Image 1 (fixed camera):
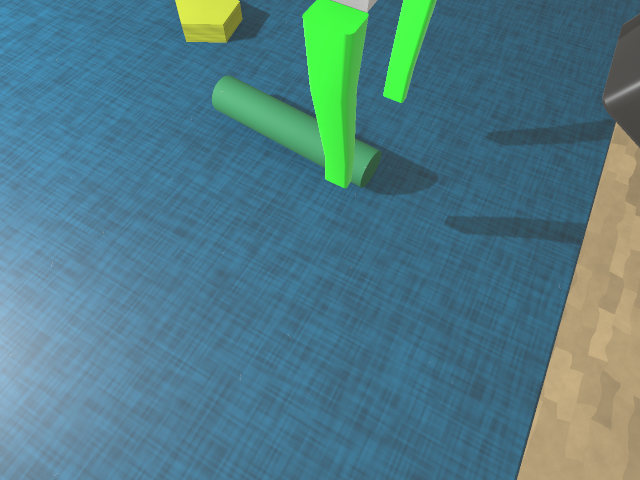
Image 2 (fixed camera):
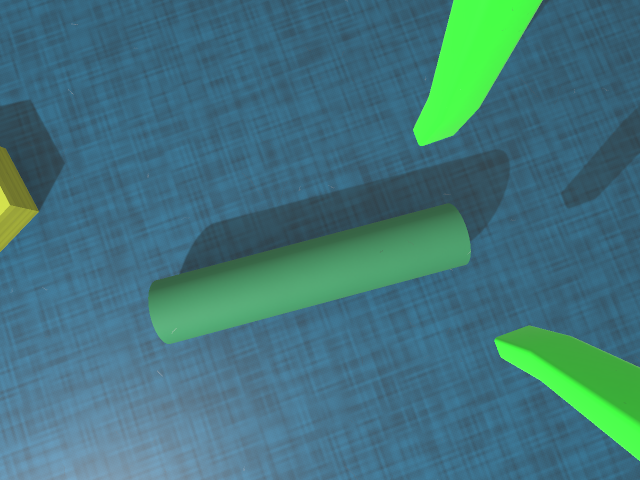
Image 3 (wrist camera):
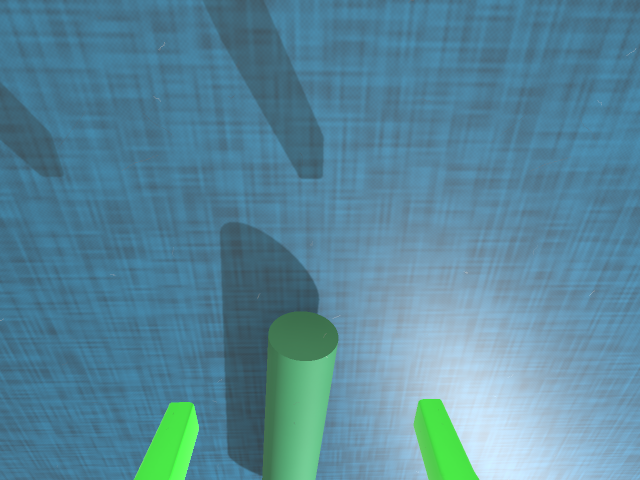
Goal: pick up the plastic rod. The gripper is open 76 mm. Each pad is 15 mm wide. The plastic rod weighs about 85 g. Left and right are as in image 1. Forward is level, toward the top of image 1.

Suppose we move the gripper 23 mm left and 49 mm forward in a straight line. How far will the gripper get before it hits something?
All the way
